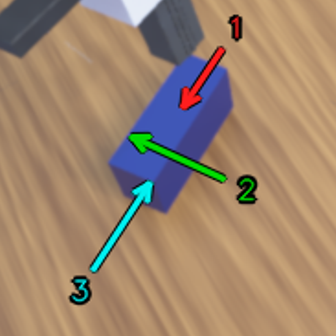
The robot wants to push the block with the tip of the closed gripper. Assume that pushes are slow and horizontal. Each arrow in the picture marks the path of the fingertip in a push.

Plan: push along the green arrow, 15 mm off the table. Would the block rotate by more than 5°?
Yes
